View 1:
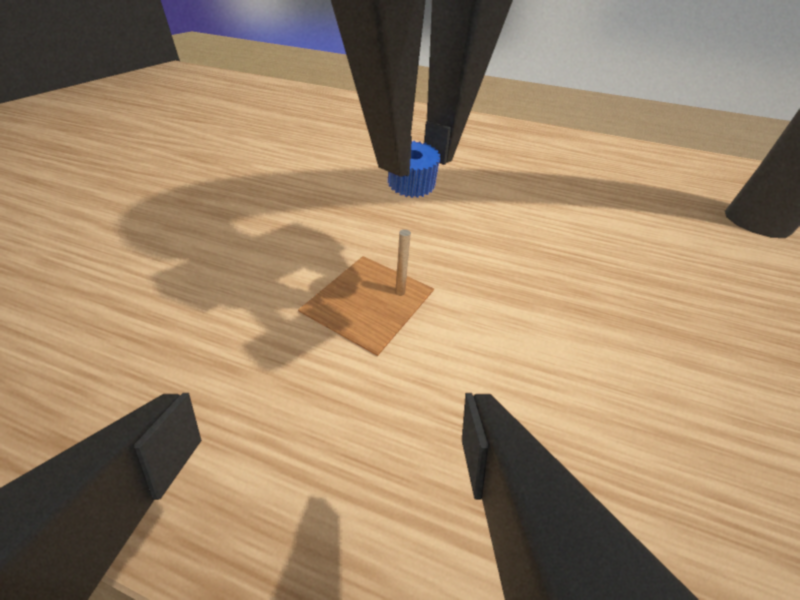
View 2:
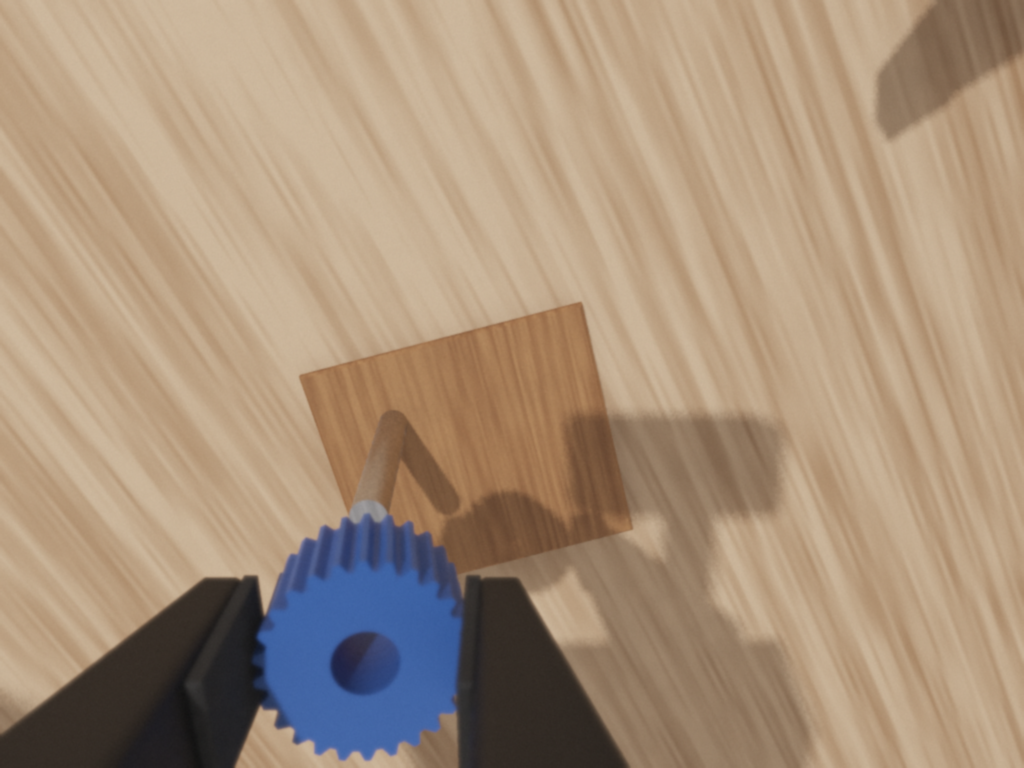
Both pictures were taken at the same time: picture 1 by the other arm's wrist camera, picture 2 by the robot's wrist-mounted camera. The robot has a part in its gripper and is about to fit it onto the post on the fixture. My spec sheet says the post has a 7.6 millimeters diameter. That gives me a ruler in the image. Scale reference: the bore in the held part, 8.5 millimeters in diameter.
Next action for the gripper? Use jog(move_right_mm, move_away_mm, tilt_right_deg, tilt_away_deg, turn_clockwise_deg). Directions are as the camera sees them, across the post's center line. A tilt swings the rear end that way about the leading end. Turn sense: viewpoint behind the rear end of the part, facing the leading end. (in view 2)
jog(-3.3, 7.8, -4, 9, 0)
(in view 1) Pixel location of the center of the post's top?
(405, 232)
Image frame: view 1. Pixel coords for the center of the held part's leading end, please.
(411, 182)
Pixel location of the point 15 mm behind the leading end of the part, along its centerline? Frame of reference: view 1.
(414, 158)
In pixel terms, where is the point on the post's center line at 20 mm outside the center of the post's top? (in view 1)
(407, 204)
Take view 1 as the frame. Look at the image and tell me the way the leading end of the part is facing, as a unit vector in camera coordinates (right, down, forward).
[-0.07, 0.58, 0.81]
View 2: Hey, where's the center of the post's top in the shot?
(368, 517)
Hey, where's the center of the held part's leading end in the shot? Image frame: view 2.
(369, 600)
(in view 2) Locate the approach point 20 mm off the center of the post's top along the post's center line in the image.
(353, 572)
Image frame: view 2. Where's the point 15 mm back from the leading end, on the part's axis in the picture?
(366, 655)
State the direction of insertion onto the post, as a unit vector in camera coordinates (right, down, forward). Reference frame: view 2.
[-0.06, -0.30, 0.95]
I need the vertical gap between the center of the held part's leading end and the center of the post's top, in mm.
38.7 mm
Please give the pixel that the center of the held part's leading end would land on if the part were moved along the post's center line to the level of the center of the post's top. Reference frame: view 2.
(393, 486)
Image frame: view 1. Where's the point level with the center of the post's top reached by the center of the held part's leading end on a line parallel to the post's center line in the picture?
(406, 240)
